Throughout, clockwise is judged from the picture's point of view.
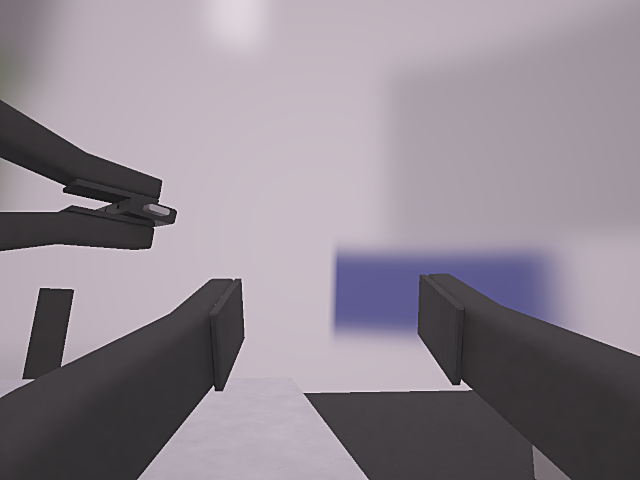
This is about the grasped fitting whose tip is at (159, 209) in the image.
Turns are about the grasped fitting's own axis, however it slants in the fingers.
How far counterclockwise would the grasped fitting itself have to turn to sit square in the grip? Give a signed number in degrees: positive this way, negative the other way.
+4.3
